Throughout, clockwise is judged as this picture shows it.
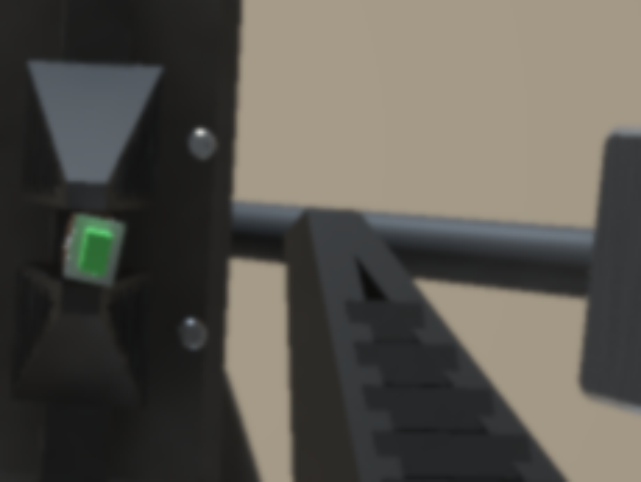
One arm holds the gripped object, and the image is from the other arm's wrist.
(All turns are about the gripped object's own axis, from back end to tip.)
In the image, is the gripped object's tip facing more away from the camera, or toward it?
toward
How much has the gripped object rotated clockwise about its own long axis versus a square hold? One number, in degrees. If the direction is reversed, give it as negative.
+9
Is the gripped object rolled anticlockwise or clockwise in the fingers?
clockwise
